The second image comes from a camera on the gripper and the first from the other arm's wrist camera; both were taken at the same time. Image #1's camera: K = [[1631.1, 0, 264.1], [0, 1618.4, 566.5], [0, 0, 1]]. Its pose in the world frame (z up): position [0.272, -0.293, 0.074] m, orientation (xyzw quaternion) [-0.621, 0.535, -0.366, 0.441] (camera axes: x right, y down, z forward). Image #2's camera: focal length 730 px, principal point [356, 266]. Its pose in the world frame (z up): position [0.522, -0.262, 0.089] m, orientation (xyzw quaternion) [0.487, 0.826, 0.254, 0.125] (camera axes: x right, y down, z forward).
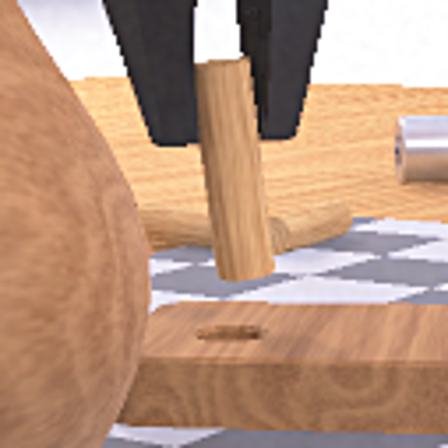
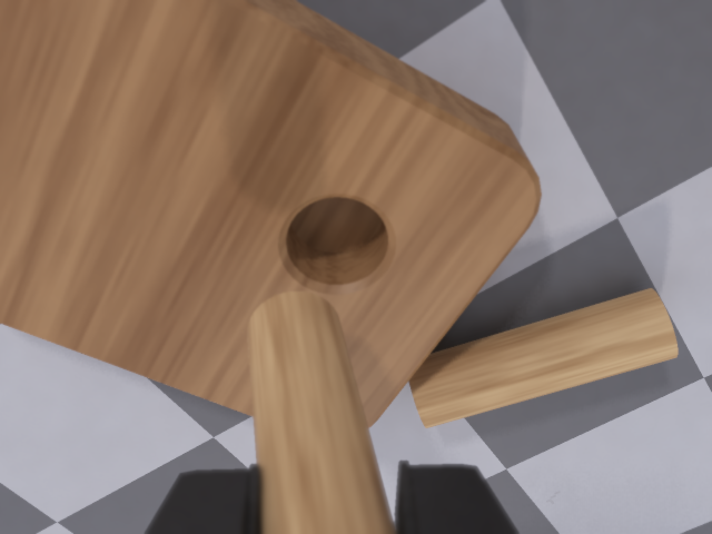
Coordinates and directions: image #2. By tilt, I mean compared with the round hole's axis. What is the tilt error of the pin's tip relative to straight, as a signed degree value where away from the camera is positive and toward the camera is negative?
+2.6°

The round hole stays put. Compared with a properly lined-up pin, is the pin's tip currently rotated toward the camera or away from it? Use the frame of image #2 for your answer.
The tip is rotated 2.6° away from the camera.

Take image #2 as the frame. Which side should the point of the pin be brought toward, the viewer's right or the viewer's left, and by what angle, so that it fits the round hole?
The viewer's right, 7.3°

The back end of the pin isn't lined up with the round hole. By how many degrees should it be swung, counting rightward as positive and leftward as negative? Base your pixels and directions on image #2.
-7.3°

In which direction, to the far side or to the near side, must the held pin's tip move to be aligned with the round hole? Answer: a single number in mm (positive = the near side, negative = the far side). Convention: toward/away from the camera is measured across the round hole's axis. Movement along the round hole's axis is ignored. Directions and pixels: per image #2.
+5.4

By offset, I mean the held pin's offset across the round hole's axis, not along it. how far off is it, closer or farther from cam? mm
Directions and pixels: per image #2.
farther, 5.4 mm

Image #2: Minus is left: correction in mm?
5.0 mm

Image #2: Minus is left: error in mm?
-5.0 mm
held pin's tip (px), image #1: [246, 272]
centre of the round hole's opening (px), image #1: [230, 333]
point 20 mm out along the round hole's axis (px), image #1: [227, 223]
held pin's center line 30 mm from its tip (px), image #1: [224, 108]
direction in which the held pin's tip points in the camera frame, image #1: [0.12, 0.90, 0.42]
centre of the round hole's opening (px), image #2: [337, 246]
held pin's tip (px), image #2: [294, 330]
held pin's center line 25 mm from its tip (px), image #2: [322, 497]
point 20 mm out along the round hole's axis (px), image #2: [341, 350]
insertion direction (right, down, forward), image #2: [-0.04, -0.54, 0.84]
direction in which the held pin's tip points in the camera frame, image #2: [-0.17, -0.50, 0.85]
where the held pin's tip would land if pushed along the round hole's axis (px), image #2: [296, 282]
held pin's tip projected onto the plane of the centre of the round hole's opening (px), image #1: [247, 325]

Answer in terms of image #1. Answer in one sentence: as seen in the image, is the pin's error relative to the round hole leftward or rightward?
Its error is rightward.

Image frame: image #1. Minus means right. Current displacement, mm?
-3.2 mm
